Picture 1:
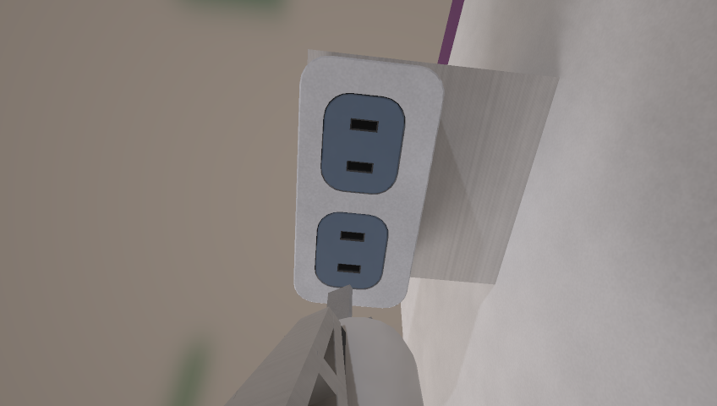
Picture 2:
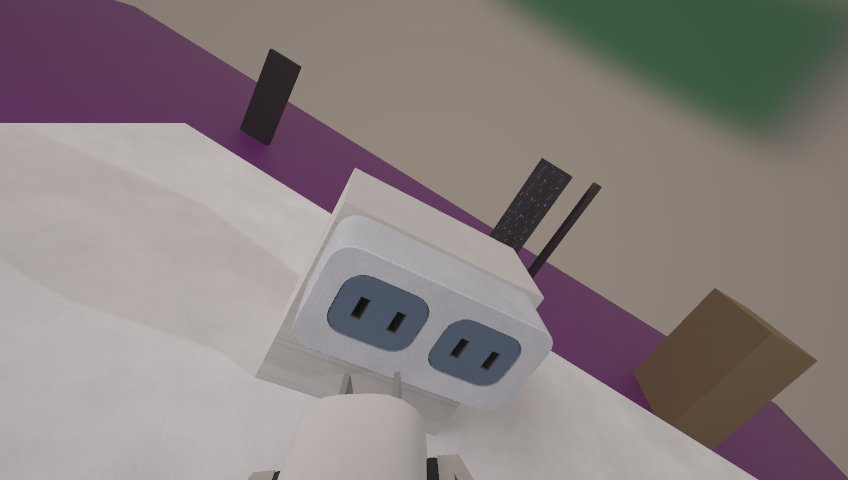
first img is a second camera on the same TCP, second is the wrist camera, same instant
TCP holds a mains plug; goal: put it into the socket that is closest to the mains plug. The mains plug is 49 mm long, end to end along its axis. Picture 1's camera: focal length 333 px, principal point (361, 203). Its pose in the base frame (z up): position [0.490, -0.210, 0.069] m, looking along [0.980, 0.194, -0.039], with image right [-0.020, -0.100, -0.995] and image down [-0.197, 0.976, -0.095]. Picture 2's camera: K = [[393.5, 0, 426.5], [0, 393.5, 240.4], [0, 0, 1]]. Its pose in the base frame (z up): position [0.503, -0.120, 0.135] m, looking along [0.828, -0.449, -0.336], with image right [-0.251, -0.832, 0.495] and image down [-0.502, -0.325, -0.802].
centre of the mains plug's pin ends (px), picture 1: (351, 305)
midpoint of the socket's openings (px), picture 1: (350, 252)
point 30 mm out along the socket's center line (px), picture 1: (347, 313)
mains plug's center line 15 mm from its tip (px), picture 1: (350, 354)
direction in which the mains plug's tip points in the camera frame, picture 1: [-0.01, -0.46, 0.89]
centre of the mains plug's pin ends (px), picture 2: (373, 381)
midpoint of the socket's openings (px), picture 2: (378, 315)
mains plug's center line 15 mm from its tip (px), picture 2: (365, 430)
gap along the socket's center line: 27 mm
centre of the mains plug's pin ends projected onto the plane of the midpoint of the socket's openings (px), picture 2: (377, 317)
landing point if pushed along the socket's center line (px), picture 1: (353, 253)
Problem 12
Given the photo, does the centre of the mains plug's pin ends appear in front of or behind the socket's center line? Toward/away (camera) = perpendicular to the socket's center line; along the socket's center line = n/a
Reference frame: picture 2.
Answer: behind
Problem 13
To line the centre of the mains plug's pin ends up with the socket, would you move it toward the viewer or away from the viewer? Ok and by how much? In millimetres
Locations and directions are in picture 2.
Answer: 1 mm toward
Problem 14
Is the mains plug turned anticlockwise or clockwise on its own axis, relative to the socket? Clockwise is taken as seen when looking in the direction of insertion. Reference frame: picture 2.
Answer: anticlockwise
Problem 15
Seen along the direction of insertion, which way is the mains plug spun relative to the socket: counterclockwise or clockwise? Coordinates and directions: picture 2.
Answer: It's spun counterclockwise.
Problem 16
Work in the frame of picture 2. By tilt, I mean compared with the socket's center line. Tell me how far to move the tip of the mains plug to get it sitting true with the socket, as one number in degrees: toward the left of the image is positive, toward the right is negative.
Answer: 5°
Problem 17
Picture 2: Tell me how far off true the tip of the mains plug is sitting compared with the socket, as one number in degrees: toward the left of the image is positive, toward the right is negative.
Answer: -5°
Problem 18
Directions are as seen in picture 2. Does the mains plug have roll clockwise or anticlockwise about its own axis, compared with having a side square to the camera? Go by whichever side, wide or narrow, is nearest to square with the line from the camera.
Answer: anticlockwise
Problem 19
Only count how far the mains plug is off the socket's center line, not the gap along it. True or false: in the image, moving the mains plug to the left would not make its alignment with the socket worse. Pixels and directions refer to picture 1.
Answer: True
